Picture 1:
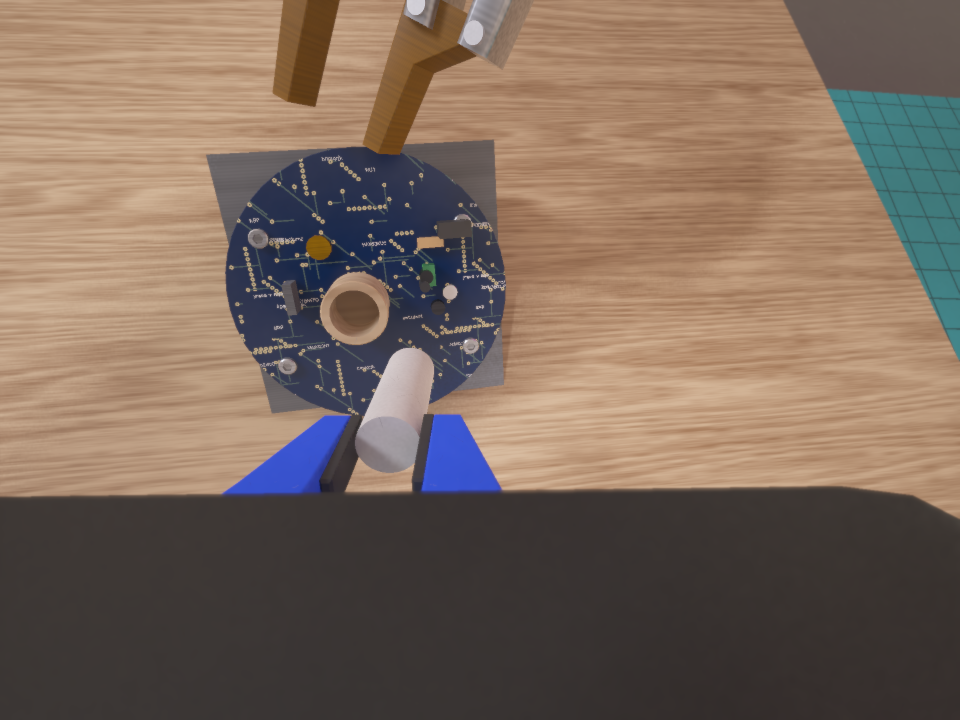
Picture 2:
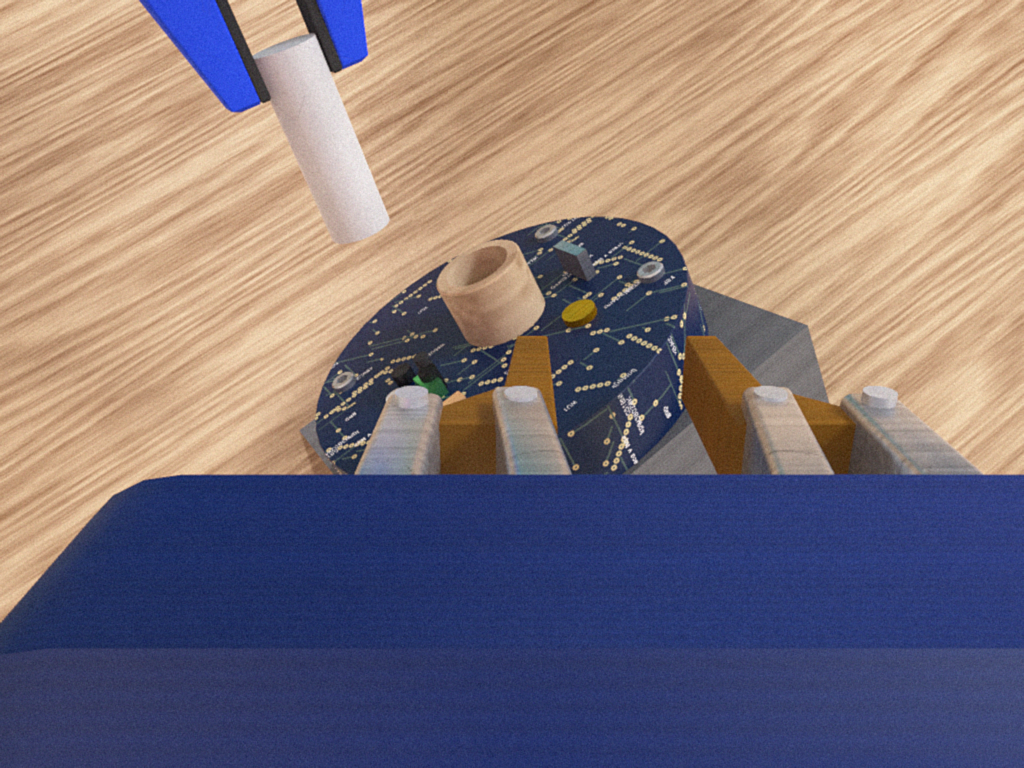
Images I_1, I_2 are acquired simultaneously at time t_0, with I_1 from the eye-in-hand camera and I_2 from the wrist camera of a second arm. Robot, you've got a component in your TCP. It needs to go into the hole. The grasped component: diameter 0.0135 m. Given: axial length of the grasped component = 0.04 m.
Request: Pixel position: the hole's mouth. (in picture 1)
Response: (354, 314)
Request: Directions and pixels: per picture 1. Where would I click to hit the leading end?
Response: (411, 369)
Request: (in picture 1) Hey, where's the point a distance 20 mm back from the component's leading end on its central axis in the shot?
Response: (401, 400)
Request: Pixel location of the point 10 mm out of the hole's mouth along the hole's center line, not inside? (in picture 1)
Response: (351, 323)
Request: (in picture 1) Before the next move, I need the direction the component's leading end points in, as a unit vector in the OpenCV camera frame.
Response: [-0.02, -0.35, 0.94]
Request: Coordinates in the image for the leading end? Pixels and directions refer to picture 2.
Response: (360, 229)
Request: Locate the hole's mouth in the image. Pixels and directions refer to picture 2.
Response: (476, 265)
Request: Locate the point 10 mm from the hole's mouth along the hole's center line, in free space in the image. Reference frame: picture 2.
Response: (457, 229)
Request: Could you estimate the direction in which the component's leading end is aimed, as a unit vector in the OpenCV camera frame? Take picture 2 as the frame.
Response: [0.29, 0.80, 0.53]
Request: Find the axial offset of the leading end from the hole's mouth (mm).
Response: 17.4
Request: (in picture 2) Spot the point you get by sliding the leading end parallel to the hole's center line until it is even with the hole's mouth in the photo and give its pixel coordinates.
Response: (398, 290)
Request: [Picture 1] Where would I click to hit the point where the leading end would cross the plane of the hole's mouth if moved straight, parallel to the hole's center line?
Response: (409, 349)
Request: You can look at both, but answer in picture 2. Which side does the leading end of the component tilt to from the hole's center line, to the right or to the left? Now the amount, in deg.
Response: 8° left
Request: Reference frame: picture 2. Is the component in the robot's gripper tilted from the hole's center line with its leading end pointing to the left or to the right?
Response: left
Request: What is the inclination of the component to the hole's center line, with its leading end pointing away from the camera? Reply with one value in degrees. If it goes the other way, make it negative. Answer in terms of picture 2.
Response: -1
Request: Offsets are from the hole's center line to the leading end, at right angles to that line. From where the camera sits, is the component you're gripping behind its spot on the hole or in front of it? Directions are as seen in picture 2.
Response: Behind
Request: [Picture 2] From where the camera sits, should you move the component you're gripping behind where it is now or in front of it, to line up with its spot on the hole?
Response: In front
